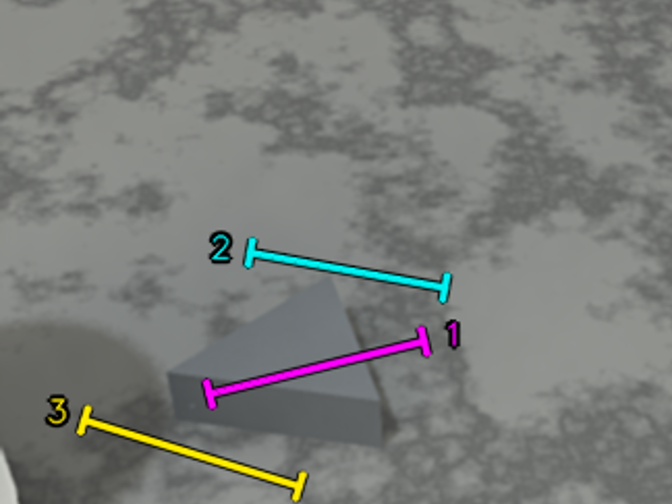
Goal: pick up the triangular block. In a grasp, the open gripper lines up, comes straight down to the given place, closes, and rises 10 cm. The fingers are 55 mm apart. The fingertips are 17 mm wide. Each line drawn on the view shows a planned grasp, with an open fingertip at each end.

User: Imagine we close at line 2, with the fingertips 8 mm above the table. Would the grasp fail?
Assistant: Yes
